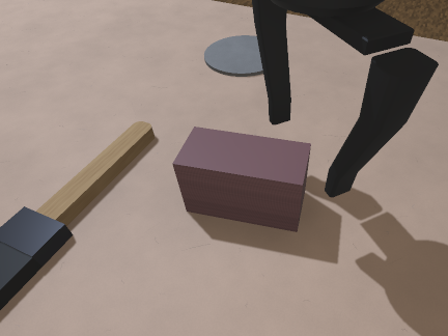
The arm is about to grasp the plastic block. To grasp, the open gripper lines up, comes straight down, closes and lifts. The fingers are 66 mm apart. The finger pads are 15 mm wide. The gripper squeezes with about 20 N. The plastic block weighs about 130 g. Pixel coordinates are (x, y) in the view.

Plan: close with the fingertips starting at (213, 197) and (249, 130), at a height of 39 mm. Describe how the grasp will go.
It's held firmly, and lifts cleanly.
